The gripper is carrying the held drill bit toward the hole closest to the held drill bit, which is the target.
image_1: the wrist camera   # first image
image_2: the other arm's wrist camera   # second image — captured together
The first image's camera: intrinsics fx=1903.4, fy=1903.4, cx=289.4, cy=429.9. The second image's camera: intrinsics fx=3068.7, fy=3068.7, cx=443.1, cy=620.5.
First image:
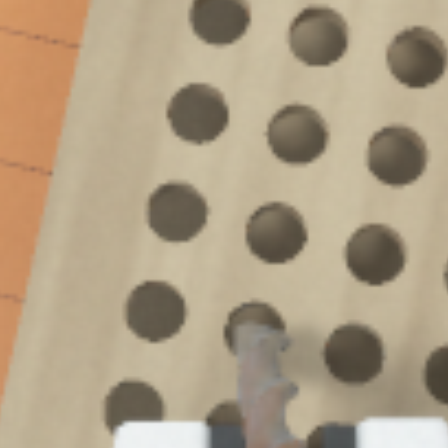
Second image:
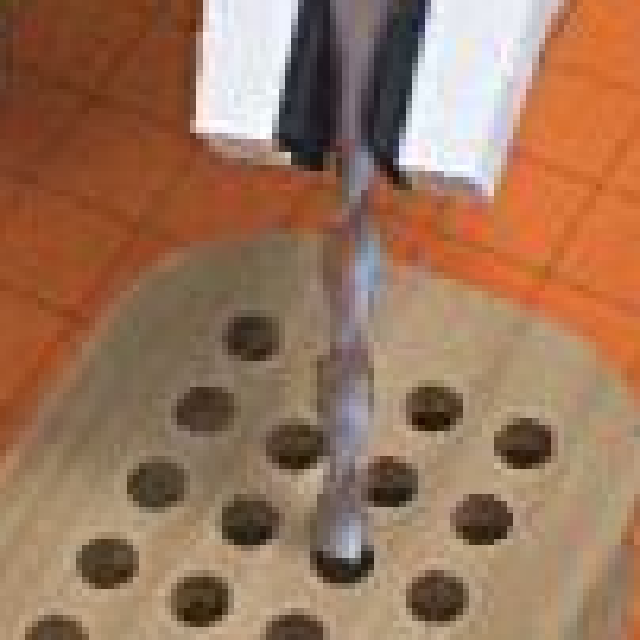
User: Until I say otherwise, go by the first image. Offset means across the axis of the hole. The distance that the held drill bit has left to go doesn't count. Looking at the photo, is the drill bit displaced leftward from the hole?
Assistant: No
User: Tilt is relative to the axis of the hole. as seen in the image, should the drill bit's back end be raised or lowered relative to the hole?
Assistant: it should be raised.
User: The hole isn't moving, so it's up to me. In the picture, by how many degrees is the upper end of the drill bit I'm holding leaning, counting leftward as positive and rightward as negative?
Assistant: -2°
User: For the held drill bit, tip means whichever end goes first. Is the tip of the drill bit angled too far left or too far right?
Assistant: Too far left
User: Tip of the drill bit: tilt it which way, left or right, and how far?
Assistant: 2° to the right
